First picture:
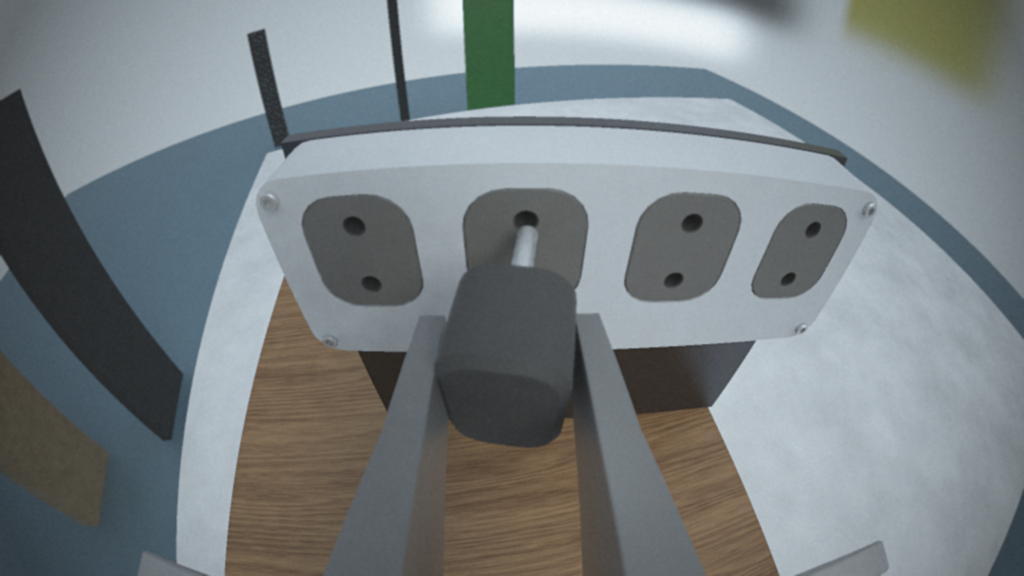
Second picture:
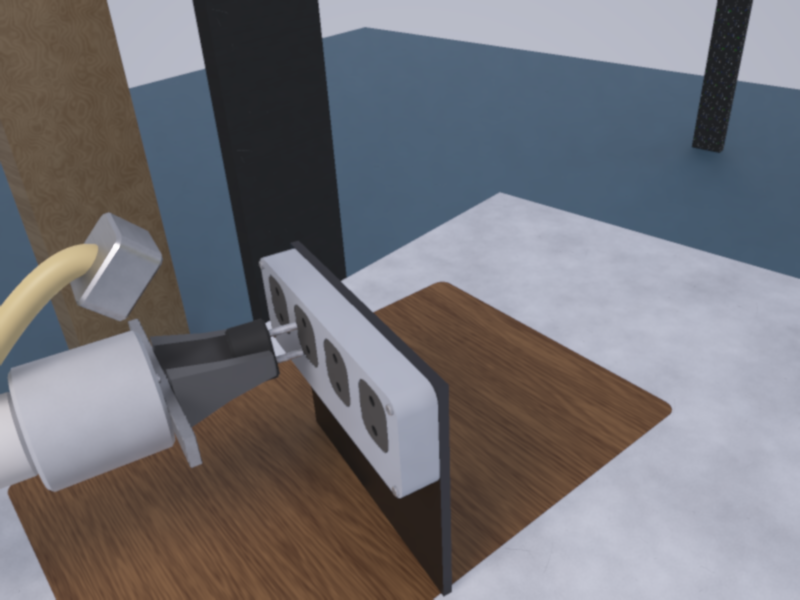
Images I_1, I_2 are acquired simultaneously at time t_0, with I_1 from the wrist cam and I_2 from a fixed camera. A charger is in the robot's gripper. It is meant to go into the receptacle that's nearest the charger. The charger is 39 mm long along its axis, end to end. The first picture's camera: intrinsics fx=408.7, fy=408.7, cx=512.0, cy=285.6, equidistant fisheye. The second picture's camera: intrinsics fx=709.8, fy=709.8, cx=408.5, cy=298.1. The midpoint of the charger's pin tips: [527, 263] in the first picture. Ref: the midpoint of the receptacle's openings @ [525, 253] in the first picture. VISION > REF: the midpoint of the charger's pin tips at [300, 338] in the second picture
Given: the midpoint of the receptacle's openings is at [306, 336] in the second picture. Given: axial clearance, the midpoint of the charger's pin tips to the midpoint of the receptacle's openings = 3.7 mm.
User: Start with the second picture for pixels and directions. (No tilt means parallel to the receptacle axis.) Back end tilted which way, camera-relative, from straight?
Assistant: Away from the camera.
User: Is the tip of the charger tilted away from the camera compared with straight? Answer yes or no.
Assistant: no
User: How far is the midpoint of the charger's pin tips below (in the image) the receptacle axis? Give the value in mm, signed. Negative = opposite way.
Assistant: 0
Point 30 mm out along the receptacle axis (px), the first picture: [531, 353]
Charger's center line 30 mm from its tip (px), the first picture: [508, 373]
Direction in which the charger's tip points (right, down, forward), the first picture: [0.14, -0.73, 0.67]
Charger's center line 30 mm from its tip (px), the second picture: [248, 354]
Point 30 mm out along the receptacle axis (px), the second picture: [256, 353]
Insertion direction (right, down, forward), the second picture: [0.86, -0.30, 0.41]
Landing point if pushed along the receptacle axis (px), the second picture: [306, 336]
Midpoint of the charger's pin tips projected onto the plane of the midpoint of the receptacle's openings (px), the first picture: [526, 253]
